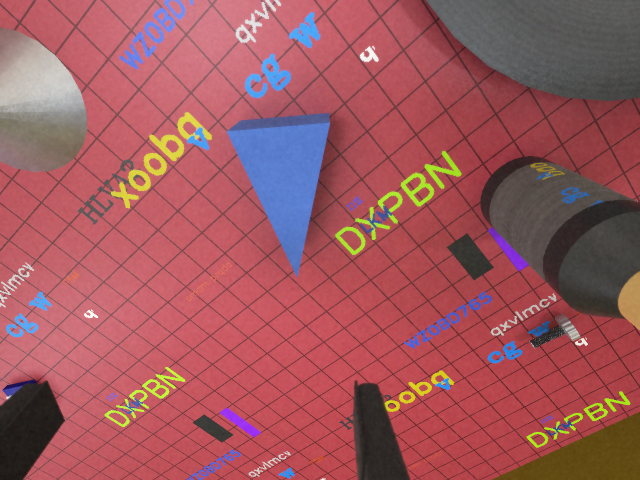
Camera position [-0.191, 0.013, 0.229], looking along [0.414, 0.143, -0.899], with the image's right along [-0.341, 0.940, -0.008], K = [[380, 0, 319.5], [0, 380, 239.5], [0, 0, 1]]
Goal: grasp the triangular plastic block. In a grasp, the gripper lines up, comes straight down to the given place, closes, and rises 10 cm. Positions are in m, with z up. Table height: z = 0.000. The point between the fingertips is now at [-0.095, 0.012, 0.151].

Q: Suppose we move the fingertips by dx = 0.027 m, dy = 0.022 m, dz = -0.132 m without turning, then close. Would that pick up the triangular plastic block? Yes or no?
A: Yes

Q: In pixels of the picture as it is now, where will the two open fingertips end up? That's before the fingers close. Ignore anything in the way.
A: [219, 268] and [354, 268]

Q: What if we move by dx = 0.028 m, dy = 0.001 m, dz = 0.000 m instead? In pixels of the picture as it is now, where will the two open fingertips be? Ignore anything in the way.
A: [56, 459] and [324, 460]
